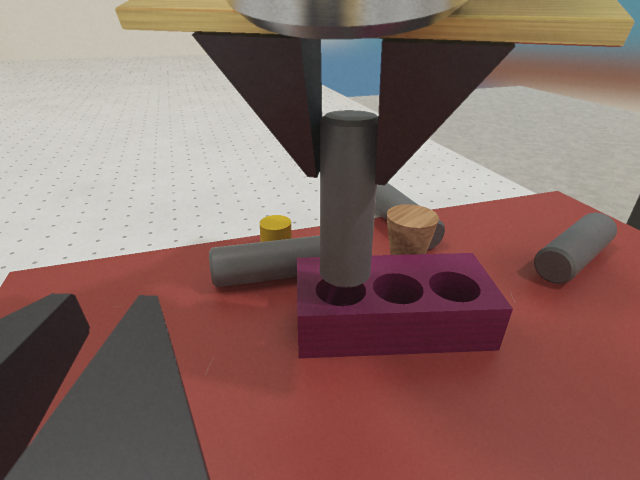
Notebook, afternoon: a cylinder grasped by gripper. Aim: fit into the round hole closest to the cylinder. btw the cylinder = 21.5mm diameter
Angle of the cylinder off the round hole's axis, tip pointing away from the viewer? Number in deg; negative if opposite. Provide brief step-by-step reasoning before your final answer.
Tip at (344, 275)
50 mm back along its center line: (349, 161)
If it were straight, that would be at (349, 163)
The difference has a component of 1.8 px away from the viewer
At about 0.94 px/mm, that's 1.8 / 0.94 = 1.9 mm
Its back end leans asin(1.9 / 50) = 2° that way, so its tip points toward the viewer
So: -2
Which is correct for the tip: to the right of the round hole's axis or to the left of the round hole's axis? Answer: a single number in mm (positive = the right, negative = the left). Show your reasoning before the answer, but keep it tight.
Tip at (344, 275), round hole at (340, 289)
Gap along the axis ≈ 8.2 mm
Pushed straight in, it lands at (344, 290)
Its miss has a component of 3.4 px to the right
Scale that way ≈ 2.28 px/mm
Offset = 3.4 / 2.28 = 1.5 mm
So: 1.5
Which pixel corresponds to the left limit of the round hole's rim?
(315, 288)
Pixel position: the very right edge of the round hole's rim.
(366, 290)
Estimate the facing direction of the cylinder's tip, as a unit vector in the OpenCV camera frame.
[0.00, 0.88, 0.48]
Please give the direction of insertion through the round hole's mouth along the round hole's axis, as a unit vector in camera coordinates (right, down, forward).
[0.00, 0.86, 0.51]
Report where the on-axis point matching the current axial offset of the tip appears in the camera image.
(341, 274)
